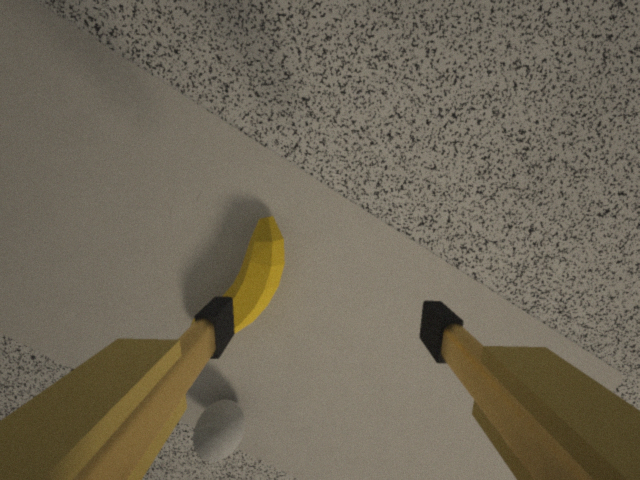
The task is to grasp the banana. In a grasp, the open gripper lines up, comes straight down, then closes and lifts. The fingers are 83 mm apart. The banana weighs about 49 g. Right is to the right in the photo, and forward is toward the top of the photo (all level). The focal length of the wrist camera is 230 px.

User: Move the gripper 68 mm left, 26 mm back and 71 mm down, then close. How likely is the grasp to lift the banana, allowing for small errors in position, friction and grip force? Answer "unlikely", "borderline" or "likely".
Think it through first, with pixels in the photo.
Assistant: Open fingertips: [182, 299] and [290, 301]
Their height above the table: 8 mm
Way in: clear.
The fingers overlap it by 18 mm from their tips.
Width at the pads: 55 mm
Once gripped, the pads press on it head-on.
Weight: about 49 g
Center of mass: [245, 290], 11 mm horizontally from the middle of where it's gripped
The pads can hold that.
Answer: likely

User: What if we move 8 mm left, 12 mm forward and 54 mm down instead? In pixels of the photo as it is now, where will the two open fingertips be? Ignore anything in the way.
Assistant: [251, 257] and [376, 260]

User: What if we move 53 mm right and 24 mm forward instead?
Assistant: [355, 264] and [551, 268]

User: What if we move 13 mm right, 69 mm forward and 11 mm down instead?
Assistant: [262, 157] and [453, 161]

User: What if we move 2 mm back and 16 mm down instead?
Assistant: [245, 304] and [407, 308]

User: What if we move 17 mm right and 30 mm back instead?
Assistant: [274, 375] and [451, 379]

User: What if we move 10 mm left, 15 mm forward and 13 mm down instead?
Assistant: [222, 273] and [391, 277]

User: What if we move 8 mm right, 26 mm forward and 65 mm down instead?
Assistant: [277, 234] and [395, 236]

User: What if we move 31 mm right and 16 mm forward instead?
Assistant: [303, 281] and [496, 285]
